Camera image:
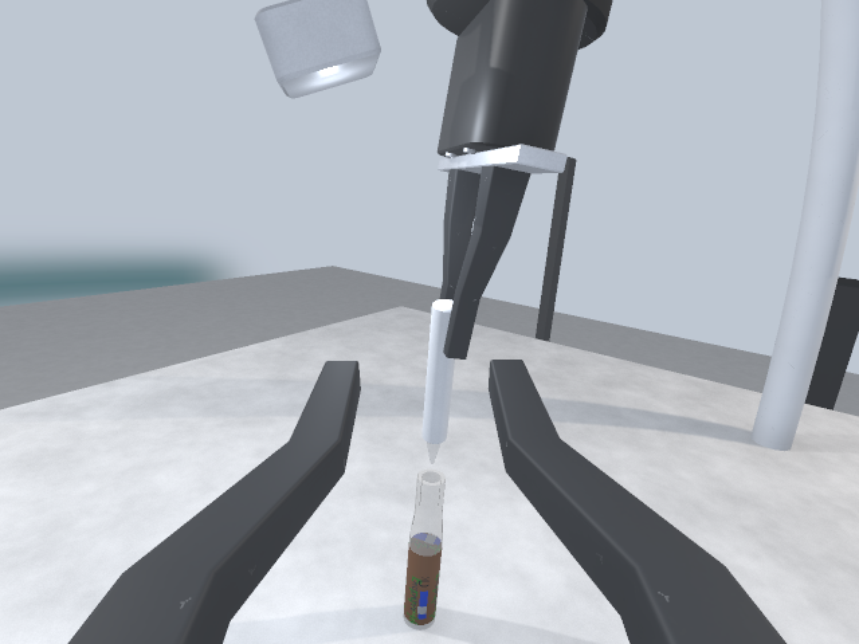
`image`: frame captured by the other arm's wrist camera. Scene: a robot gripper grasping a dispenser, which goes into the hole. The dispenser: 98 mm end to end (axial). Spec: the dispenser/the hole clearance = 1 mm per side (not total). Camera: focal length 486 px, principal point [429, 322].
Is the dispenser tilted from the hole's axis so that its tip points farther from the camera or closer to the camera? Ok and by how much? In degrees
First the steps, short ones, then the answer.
Tip at [431, 463]
50 mm back along its center line: [438, 388]
If it were straight, that would be at [439, 380]
The difference has a component of 7.0 px closer to the camera
At about 0.75 px/mm, that's 7.0 / 0.75 = 9.3 mm
Its top leans asin(9.3 / 50) = 11° that way, so its tip points farther from the camera
Answer: Farther, 11°

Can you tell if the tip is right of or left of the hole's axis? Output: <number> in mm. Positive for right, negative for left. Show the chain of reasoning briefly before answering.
Tip at [431, 463], hole at [431, 477]
Gap along the axis ≈ 11.0 mm
Pushed straight in, it lands at [430, 480]
Its miss has a component of 0.8 px left
Scale that way ≈ 1.76 px/mm
Offset = 0.8 / 1.76 = 0.5 mm
Answer: -0.5

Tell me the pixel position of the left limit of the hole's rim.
[421, 476]

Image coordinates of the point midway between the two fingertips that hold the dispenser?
[448, 347]

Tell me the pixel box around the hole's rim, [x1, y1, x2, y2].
[421, 471, 441, 482]

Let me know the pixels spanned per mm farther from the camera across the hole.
1.0

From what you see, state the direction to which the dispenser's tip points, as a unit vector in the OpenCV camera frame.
[-0.07, 0.89, 0.44]

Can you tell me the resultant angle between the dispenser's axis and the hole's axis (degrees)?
11°
